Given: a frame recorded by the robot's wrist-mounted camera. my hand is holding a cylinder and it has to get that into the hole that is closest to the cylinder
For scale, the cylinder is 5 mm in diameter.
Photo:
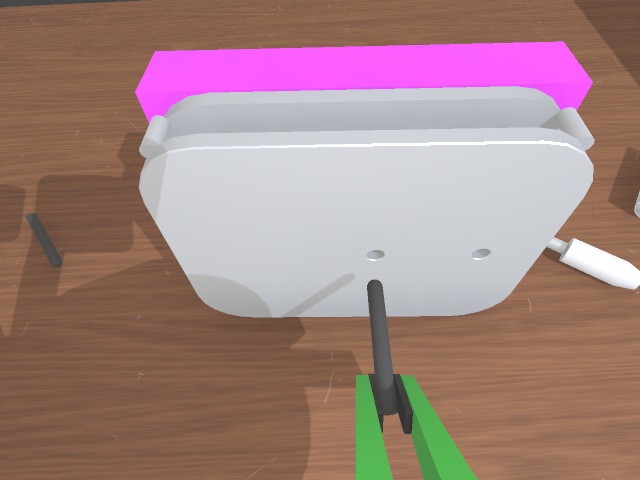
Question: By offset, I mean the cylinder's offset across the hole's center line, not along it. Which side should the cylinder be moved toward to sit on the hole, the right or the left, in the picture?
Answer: right

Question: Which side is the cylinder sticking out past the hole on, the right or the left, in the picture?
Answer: left

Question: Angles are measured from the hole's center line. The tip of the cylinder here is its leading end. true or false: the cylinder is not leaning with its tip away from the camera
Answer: false

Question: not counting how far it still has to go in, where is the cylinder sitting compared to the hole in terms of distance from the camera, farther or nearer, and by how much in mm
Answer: farther, 3 mm
